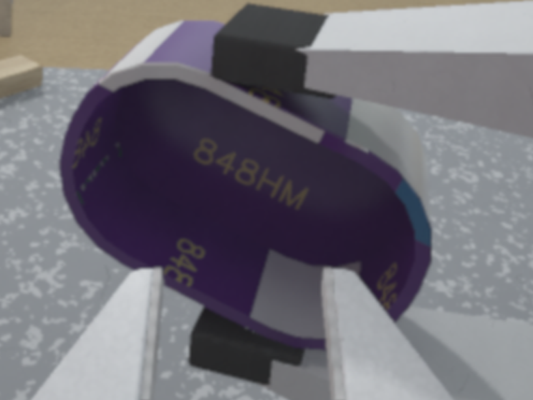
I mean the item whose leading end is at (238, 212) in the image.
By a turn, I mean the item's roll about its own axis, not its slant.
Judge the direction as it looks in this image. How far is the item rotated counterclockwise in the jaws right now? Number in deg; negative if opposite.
-19
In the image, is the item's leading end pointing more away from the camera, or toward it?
toward
